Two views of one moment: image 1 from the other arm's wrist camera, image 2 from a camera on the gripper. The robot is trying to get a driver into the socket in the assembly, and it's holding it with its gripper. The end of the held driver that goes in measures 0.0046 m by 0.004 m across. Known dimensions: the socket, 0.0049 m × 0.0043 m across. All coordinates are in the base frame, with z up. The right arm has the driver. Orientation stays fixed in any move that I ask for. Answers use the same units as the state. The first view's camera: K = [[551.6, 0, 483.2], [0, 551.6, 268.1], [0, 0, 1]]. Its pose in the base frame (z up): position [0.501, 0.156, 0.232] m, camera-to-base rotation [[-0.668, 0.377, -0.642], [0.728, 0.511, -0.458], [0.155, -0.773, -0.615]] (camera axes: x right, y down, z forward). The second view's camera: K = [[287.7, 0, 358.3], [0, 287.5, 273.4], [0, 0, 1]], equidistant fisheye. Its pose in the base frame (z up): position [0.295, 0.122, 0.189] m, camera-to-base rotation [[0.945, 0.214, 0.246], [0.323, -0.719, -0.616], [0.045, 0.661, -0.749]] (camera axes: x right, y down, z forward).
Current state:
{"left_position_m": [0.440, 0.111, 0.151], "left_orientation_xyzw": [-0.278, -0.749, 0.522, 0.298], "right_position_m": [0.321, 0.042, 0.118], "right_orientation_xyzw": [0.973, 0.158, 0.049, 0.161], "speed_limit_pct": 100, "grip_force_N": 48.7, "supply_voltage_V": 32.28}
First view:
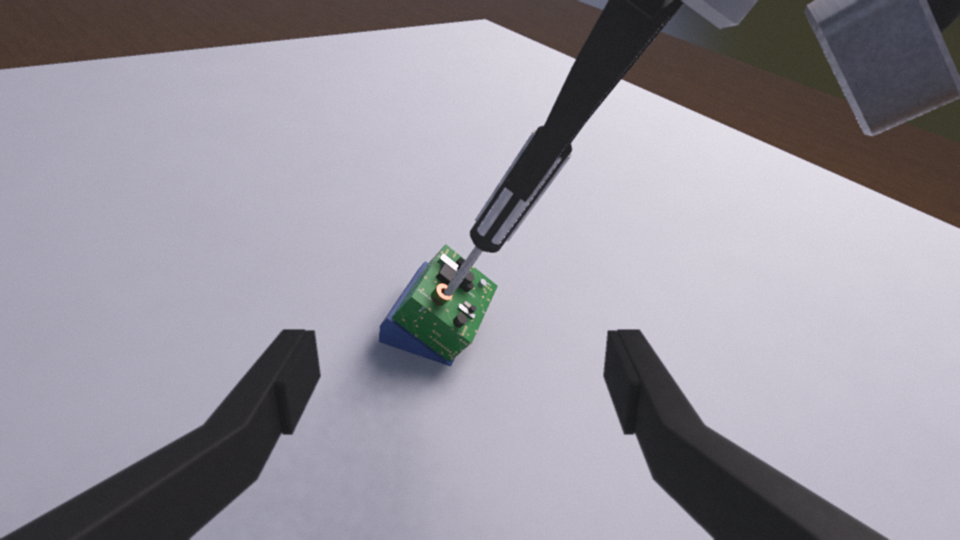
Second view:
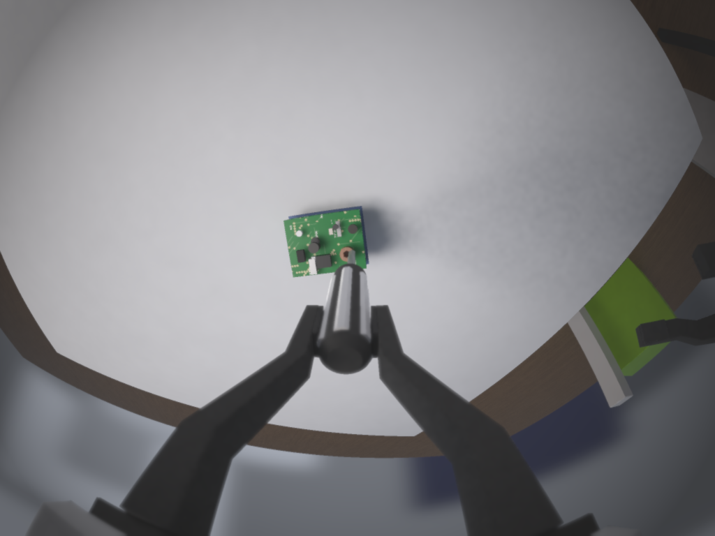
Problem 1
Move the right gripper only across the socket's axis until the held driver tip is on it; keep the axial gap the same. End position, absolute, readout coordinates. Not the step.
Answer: [0.318, 0.039, 0.119]
